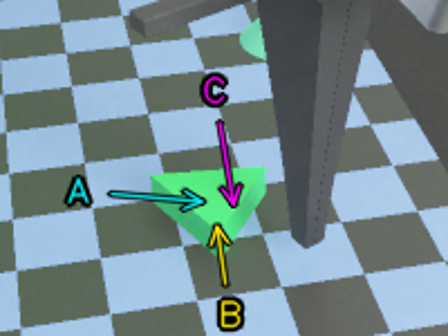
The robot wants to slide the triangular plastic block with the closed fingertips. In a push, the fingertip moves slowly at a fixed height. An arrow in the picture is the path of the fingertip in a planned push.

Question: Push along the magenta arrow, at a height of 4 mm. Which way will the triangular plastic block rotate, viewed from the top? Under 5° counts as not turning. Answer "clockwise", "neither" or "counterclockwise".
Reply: clockwise

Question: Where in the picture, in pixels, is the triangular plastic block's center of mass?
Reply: (212, 203)

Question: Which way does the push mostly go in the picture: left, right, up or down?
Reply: down
